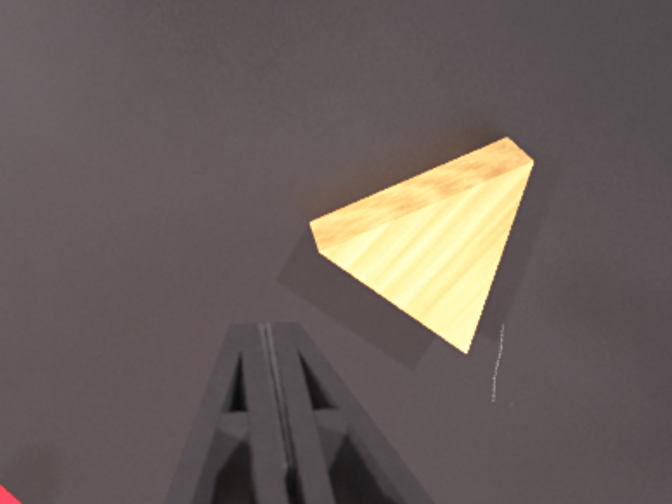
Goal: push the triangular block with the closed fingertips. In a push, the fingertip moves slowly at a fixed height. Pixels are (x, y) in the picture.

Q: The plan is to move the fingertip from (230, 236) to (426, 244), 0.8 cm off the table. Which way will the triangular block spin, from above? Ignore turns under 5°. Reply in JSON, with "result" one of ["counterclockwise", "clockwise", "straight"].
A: {"result": "straight"}
